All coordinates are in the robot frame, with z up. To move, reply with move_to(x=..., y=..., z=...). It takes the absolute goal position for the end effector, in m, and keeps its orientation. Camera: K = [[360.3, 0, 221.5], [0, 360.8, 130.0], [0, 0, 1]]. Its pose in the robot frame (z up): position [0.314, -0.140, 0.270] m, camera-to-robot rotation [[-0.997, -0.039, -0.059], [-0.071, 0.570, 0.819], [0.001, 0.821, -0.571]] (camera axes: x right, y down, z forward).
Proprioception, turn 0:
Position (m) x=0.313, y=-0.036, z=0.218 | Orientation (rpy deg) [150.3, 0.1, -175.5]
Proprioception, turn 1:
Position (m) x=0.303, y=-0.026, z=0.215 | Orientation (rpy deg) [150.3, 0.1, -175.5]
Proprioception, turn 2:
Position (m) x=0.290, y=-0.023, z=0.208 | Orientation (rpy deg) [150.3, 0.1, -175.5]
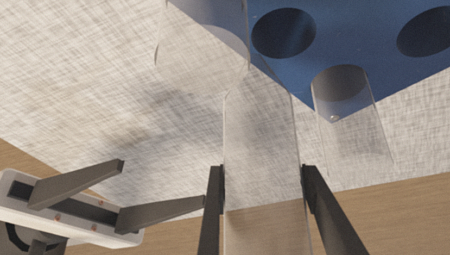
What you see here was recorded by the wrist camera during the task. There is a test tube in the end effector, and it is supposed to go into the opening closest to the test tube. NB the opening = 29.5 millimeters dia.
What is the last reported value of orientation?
[150.3, 0.1, -175.5]

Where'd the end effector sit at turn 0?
x=0.313, y=-0.036, z=0.218

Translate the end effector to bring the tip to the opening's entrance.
move_to(x=0.277, y=-0.031, z=0.200)
